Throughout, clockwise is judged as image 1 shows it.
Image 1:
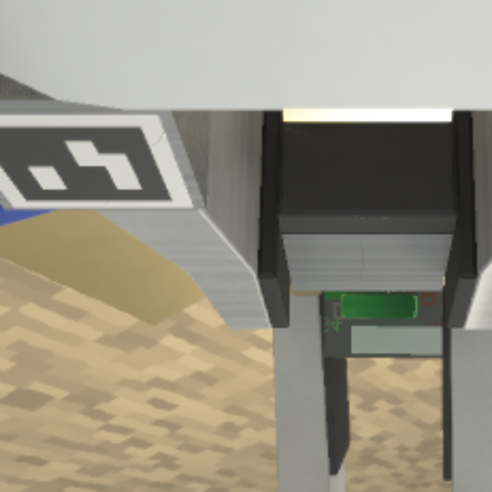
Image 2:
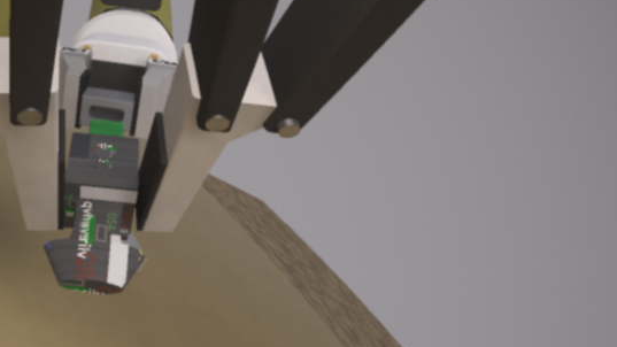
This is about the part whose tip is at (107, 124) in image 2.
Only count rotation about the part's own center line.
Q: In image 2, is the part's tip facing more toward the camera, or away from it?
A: Away
